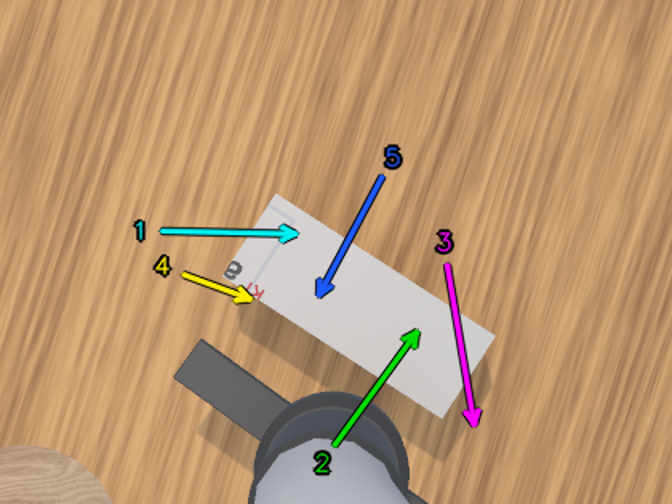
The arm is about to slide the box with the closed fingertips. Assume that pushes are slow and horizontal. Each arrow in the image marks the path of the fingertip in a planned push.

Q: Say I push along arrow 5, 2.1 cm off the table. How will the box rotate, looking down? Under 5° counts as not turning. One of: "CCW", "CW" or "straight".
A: CCW
